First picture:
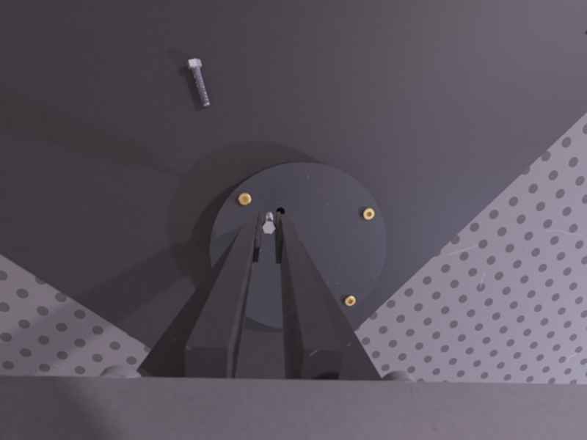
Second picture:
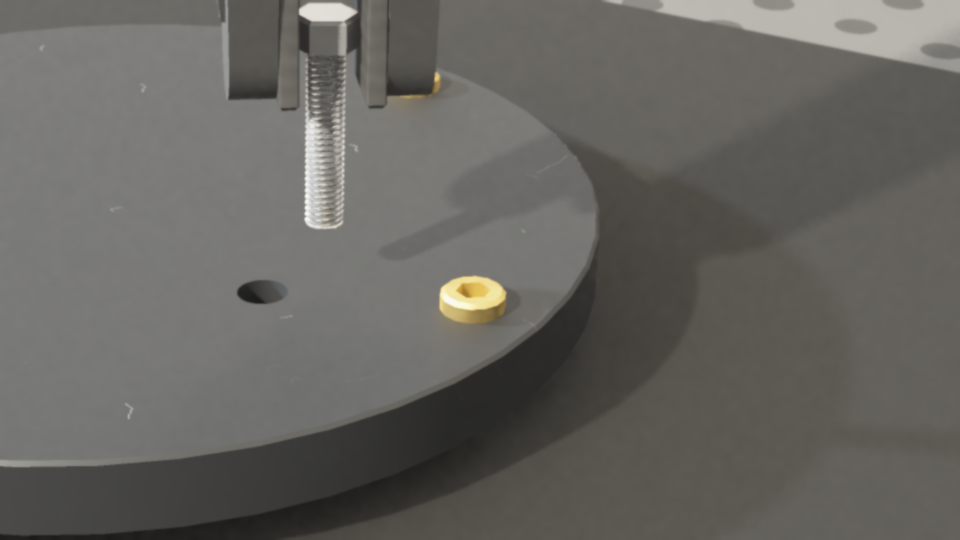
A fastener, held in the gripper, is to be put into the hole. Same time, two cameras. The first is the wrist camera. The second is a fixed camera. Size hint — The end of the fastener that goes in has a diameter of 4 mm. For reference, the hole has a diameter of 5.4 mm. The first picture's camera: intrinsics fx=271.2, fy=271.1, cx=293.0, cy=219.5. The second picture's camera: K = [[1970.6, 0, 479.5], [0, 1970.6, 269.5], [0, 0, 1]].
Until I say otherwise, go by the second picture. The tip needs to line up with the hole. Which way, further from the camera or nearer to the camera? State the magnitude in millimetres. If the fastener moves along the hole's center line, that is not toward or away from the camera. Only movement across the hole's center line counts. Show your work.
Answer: The second picture: tip at (324, 222), hole at (262, 291)
The first picture: tip at (269, 215), hole at (280, 211)
Let g be the gap along the axis, d the offset away from the second picture's camera, and s the offset to the right in the second picture
s ≈ 6.6 mm
In the second picture it looks 7.0 mm out along the axis: 0.88 g + 0.47 d - 0.01 s = 7.0
In the first picture it looks 0.7 mm out along the axis: 0.23 g + 0.9 d - 0.37 s = 0.7
Solving: g = 7.1 mm, d = 1.7 mm
Answer: Nearer, 1.7 mm
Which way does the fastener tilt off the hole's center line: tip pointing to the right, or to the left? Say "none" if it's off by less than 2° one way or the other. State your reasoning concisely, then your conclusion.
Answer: Tip at (324, 222)
20 mm back along its center line: (326, 39)
If it were straight, that would be at (322, 42)
The difference has a component of 3.6 px to the right
At about 10.07 px/mm, that's 3.6 / 10.07 = 0.4 mm
Its rear end leans asin(0.4 / 20) = 1° that way, so its tip points to the left
Answer: none
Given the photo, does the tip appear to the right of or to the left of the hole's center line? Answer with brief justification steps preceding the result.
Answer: Tip at (324, 222), hole at (262, 291)
Gap along the axis ≈ 7.2 mm
Pushed straight in, it lands at (324, 283)
Its miss has a component of 62.5 px to the right
Scale that way ≈ 9.54 px/mm
Offset = 62.5 / 9.54 = 6.6 mm
Answer: Right
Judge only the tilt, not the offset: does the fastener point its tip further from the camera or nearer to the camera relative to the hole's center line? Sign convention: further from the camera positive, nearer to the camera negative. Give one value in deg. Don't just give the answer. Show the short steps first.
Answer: If it were straight, the fastener would be seen about 64° from end-on
It's seen about 66° from end-on
Its rear end leans 66 - 64 = 2° further from the camera, so its tip points nearer to the camera
Answer: -2
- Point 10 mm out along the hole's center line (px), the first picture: (281, 215)
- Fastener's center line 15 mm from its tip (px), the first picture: (268, 223)
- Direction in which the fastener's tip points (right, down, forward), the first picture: [-0.07, -0.28, 0.96]
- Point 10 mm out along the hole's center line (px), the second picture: (260, 205)
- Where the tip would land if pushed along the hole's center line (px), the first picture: (269, 212)
